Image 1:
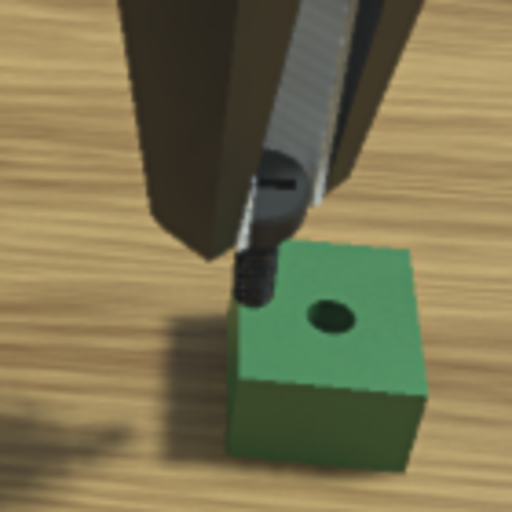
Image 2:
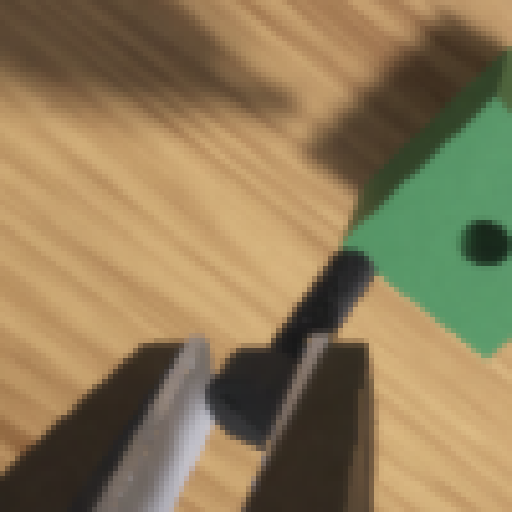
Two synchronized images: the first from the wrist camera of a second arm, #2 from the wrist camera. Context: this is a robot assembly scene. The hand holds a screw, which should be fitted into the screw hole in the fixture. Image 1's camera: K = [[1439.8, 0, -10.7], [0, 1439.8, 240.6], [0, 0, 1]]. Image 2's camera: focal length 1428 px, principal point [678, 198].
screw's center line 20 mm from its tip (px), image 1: [261, 195]
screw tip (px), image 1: [252, 291]
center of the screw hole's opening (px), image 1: [331, 316]

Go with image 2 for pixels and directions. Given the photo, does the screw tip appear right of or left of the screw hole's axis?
left

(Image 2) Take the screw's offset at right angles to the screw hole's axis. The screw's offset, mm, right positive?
-12 mm
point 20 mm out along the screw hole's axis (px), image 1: [360, 190]
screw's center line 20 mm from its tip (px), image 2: [260, 400]
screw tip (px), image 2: [354, 264]
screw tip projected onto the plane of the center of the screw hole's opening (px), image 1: [243, 347]
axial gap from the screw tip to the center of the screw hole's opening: 9 mm
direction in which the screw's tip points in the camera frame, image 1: [0.11, 0.52, 0.85]

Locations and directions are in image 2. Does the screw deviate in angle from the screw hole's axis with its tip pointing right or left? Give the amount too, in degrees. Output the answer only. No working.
right, 11.6°

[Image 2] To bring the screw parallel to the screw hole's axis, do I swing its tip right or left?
left

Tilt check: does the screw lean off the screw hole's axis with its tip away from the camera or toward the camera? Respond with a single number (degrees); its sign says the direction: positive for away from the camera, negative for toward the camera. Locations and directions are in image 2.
-13.5

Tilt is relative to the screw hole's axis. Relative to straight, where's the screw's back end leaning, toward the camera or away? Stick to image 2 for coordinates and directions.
It's leaning away from the camera.
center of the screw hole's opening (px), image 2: [485, 243]
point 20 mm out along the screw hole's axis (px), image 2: [461, 348]
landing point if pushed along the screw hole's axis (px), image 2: [371, 219]

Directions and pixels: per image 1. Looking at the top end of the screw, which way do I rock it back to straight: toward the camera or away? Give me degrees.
Away from the camera, 17.7°

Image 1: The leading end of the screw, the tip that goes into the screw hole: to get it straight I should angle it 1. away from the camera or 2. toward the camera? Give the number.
2
